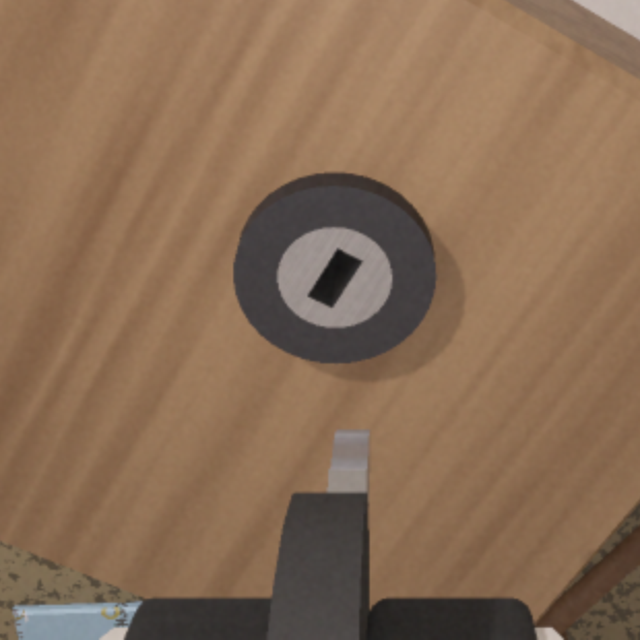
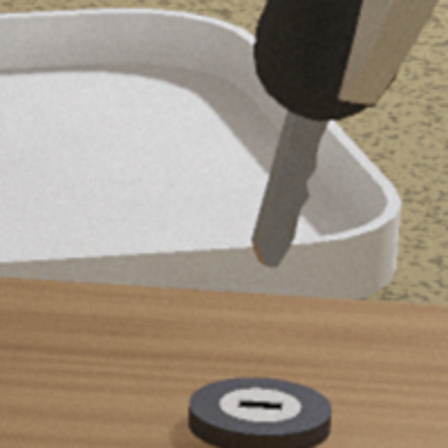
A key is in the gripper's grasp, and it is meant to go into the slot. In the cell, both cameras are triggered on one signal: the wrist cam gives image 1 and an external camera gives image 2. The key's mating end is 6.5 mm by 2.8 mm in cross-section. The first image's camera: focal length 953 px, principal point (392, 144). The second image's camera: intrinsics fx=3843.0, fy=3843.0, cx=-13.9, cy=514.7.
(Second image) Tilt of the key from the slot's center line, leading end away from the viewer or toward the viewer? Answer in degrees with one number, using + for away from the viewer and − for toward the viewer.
-8
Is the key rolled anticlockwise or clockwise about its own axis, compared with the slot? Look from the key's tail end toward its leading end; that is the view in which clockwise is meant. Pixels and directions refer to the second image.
anticlockwise
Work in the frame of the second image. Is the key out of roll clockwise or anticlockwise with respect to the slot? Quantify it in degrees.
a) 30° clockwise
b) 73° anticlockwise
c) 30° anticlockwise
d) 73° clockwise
c
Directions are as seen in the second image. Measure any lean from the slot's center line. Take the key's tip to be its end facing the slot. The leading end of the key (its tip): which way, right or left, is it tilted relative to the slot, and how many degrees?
Left, 12°
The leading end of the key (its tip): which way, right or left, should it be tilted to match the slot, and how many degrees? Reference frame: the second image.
Right, 12°
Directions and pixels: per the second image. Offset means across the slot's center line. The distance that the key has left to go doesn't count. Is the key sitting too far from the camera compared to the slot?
No
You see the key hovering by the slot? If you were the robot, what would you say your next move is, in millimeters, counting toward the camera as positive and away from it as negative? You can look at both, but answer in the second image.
-3.0 mm
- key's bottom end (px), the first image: (354, 439)
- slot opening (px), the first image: (334, 278)
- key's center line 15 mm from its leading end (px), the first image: (345, 533)
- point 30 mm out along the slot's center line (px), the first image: (320, 468)
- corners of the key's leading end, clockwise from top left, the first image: (338, 429), (370, 429), (370, 450), (338, 450)
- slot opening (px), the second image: (260, 405)
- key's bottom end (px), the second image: (267, 264)
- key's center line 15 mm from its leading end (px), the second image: (294, 170)
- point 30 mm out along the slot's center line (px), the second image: (271, 223)
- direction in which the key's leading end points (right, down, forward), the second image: [-0.25, 0.92, 0.30]
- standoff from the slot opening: 24.6 mm
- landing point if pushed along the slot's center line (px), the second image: (258, 413)
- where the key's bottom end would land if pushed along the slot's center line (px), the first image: (358, 291)
